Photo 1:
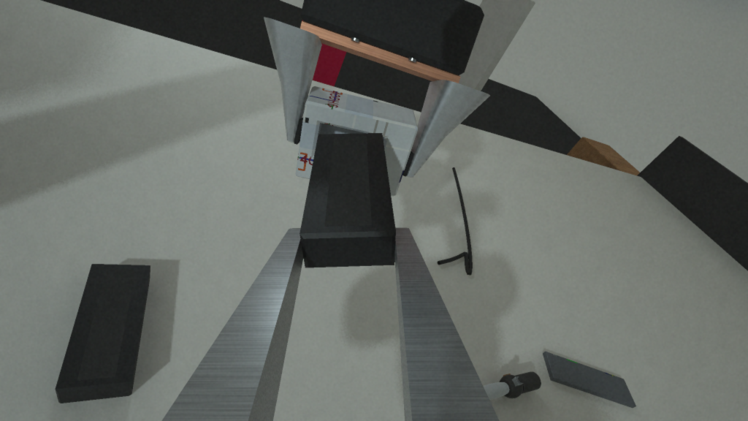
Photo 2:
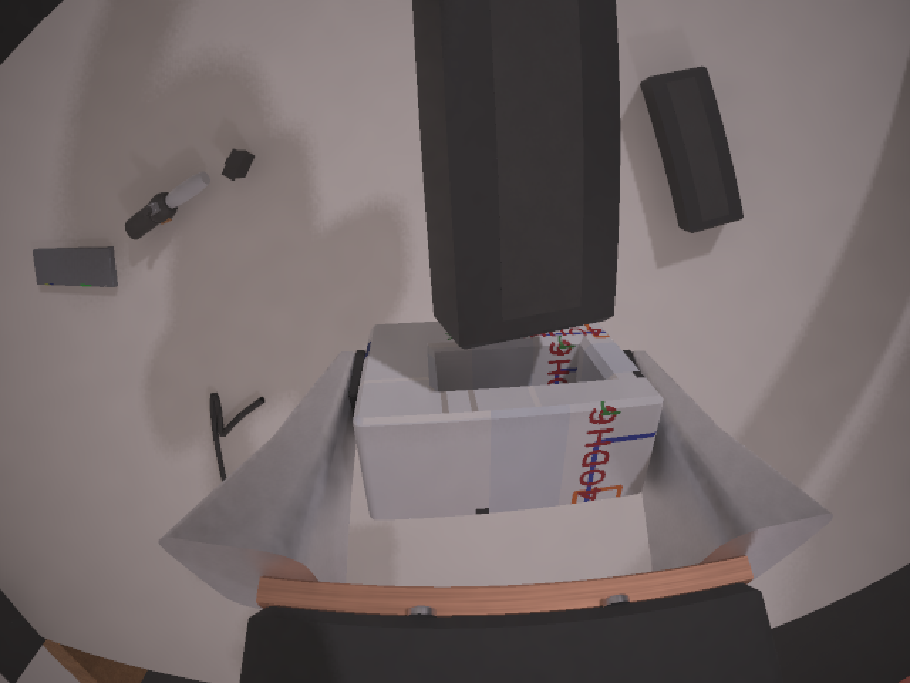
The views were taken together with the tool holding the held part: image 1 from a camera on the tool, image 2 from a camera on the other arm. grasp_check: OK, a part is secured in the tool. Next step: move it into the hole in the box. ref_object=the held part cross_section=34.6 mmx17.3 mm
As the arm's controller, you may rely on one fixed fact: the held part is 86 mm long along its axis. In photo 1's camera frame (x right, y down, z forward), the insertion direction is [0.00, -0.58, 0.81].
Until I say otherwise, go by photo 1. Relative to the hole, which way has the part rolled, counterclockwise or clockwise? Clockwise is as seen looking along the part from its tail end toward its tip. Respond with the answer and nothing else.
Counterclockwise
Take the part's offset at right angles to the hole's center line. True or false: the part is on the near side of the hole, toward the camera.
True
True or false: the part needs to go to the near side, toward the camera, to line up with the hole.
False
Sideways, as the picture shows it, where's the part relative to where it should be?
Too far right
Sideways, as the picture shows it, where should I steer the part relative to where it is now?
Further left
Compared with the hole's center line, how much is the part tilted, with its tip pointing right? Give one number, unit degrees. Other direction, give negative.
-2.2
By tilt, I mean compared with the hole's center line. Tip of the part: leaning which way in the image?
Left
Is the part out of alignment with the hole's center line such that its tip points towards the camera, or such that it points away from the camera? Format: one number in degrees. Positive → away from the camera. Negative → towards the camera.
-0.2
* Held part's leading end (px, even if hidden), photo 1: (350, 146)
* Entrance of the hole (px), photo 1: (348, 147)
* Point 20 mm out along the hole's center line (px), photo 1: (347, 163)
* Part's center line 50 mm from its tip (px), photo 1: (350, 197)
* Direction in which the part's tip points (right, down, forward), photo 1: [-0.04, -0.59, 0.81]
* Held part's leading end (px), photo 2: (523, 321)
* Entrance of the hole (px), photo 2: (517, 360)
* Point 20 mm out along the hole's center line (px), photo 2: (519, 279)
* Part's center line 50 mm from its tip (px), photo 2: (517, 77)
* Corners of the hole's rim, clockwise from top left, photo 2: (433, 345), (580, 337), (608, 375), (438, 387)
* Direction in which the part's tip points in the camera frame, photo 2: [0.05, 0.91, 0.42]
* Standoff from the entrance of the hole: 12.7 mm
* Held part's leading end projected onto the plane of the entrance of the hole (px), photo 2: (521, 374)
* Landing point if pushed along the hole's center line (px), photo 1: (351, 137)
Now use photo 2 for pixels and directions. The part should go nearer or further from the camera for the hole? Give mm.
Further, 6.8 mm.
